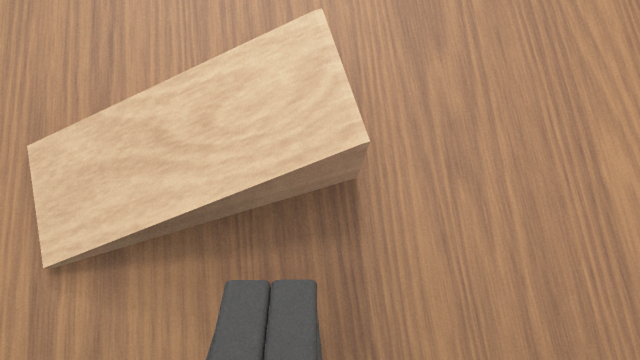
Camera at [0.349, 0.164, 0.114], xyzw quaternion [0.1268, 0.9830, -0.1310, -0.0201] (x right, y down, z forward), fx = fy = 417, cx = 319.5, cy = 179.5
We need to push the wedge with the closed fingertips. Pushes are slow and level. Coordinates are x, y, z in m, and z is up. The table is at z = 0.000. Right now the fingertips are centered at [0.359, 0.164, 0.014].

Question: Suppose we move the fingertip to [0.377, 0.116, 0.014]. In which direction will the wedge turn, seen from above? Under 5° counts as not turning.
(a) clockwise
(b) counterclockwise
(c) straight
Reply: a

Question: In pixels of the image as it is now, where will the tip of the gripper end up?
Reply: [164, 137]

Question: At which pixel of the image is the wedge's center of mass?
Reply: [227, 139]

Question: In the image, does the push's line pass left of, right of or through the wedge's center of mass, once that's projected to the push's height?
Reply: Left of it
